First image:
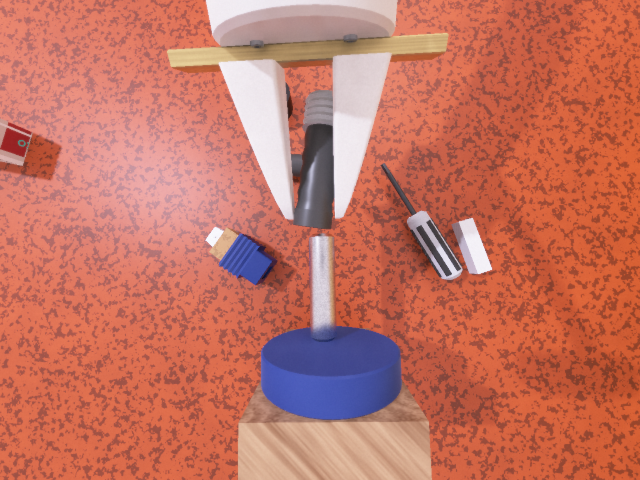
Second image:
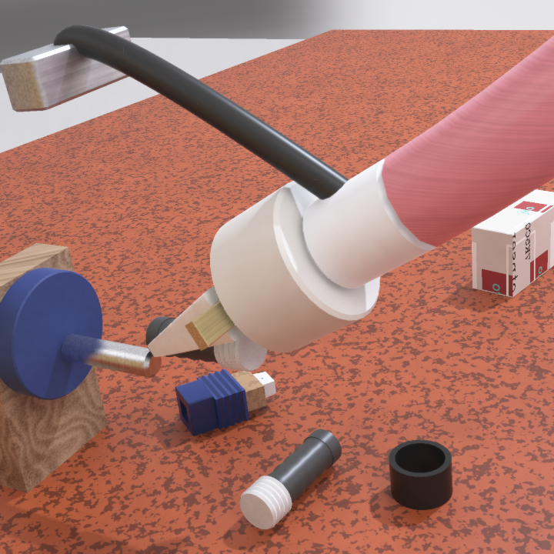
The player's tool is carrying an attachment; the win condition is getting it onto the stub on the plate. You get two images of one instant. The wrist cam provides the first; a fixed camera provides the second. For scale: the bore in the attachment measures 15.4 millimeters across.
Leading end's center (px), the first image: [311, 227]
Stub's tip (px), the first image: [321, 234]
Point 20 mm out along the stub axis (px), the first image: [320, 201]
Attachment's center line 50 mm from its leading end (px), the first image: [324, 131]
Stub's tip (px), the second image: [155, 364]
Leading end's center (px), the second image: [160, 335]
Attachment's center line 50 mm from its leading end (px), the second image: [230, 345]
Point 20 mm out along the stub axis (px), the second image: [186, 370]
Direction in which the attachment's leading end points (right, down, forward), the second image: [-0.77, -0.05, 0.64]
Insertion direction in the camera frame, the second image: [-0.87, -0.11, 0.48]
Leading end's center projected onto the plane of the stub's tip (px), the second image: [156, 335]
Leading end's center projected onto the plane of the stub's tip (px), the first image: [312, 231]

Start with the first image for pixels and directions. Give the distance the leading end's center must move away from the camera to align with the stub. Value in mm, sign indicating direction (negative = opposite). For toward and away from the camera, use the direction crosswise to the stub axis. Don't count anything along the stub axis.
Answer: 15

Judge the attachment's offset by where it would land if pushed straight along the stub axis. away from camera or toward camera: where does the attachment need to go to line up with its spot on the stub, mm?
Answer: away from camera, 15 mm

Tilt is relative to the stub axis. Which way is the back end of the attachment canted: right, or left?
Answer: It's canted right.

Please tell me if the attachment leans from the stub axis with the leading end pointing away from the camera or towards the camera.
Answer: Away
